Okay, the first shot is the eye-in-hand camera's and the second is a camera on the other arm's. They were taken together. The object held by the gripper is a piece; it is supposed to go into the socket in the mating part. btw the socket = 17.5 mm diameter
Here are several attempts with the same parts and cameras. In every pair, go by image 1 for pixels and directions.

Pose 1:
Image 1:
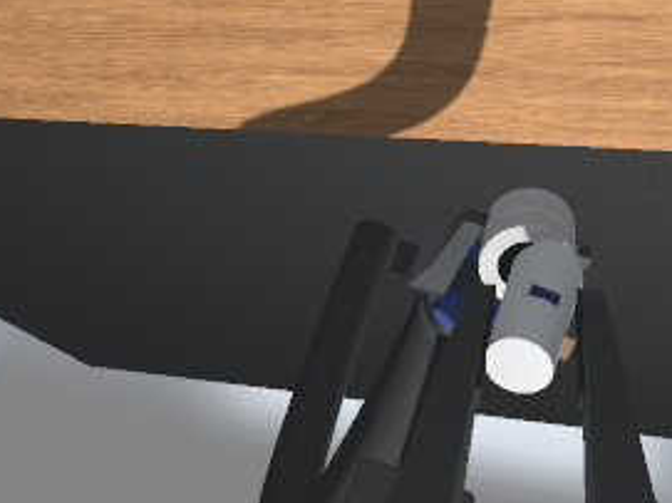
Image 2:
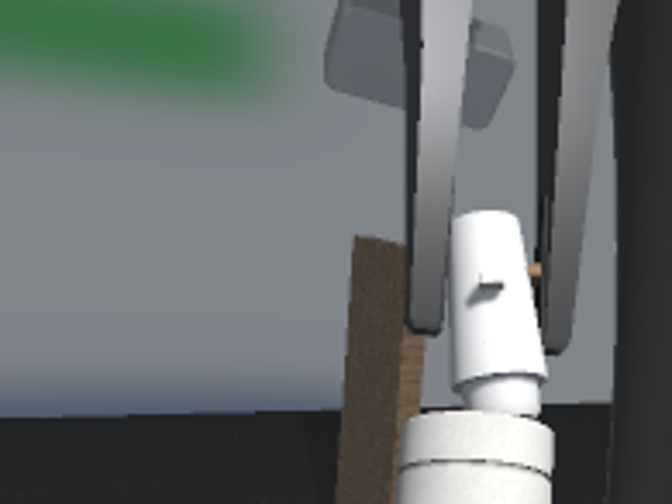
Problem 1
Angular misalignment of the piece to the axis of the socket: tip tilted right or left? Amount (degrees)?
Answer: Right, 9.4°
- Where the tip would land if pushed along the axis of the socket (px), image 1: [552, 252]
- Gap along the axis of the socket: 0.40 cm

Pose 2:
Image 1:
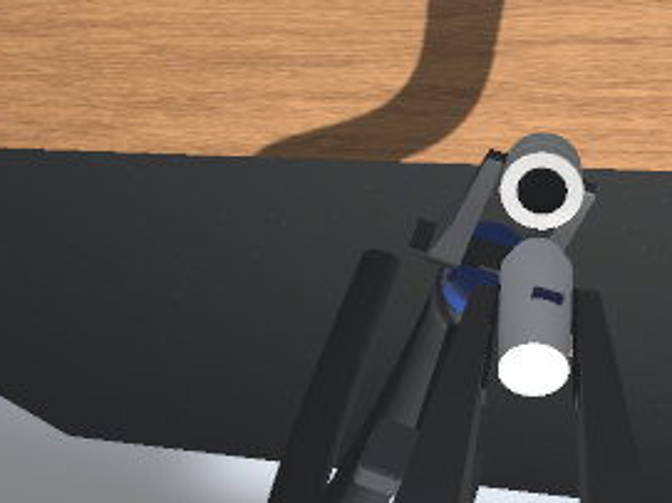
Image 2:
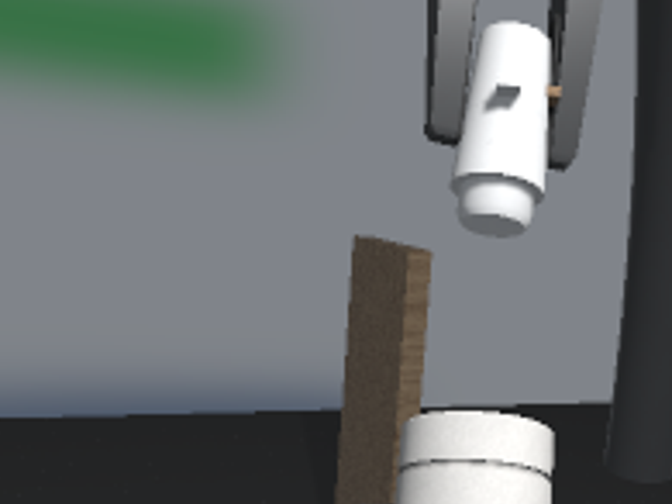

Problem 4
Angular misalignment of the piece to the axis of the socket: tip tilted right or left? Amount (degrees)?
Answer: Left, 1.0°
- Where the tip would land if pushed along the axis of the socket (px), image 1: [540, 199]
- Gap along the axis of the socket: 4.21 cm

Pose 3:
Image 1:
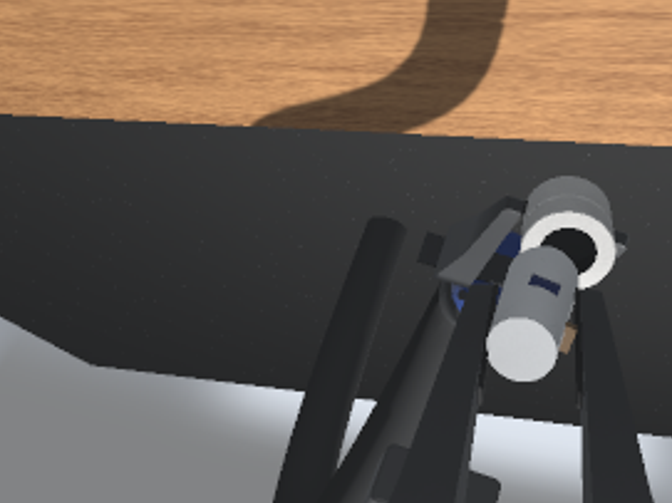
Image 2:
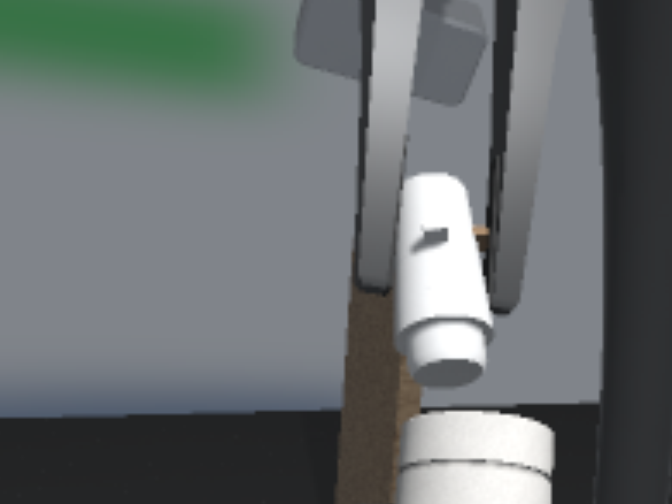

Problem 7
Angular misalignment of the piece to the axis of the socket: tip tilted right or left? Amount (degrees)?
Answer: Right, 6.4°
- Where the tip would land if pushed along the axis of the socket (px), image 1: [547, 248]
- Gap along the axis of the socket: 1.07 cm
